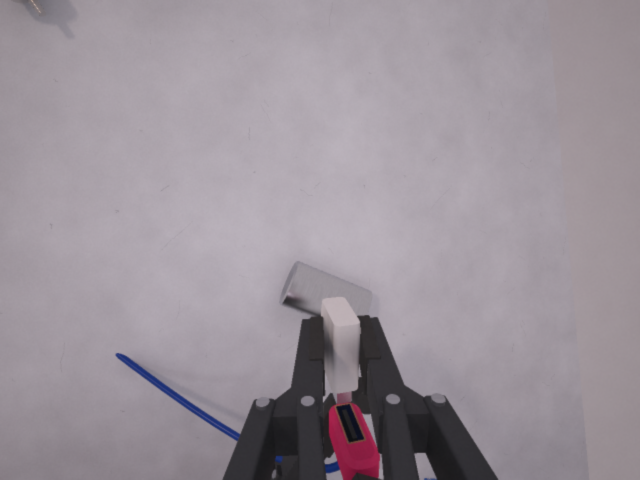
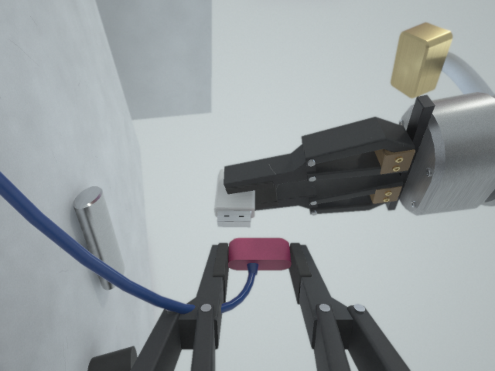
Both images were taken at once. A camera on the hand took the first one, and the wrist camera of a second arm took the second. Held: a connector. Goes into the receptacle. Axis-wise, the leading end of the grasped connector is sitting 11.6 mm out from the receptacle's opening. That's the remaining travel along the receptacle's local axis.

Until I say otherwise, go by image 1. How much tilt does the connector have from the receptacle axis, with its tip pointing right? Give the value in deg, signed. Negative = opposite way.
-1
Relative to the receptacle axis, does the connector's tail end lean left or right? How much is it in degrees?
right, 1 degree
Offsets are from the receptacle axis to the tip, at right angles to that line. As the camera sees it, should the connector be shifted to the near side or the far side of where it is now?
the near side
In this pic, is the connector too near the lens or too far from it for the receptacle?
Too far
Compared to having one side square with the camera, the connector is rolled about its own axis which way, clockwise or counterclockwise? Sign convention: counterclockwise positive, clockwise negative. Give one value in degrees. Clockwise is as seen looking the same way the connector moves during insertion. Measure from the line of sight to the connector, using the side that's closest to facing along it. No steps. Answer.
17
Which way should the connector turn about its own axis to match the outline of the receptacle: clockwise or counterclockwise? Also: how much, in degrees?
0 degrees
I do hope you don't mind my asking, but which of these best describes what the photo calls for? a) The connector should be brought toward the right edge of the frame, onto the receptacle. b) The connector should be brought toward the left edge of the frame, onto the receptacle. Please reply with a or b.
a
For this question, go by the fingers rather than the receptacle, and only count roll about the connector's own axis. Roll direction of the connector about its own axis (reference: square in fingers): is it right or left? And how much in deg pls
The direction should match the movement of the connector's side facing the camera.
right, 13 degrees
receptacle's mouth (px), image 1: [349, 422]
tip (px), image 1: [337, 387]
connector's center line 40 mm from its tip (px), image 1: [339, 320]
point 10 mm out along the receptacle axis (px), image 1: [349, 406]
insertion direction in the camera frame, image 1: [0.01, 0.95, 0.33]
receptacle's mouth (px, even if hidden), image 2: [252, 241]
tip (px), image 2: [234, 224]
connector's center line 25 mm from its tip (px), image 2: [235, 195]
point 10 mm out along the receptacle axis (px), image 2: [252, 228]
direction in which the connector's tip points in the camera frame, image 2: [-0.02, 0.78, -0.63]
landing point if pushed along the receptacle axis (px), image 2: [233, 239]
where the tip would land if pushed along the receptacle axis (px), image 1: [337, 404]
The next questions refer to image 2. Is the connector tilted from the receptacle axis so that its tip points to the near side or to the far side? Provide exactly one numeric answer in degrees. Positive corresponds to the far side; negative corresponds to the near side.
-1
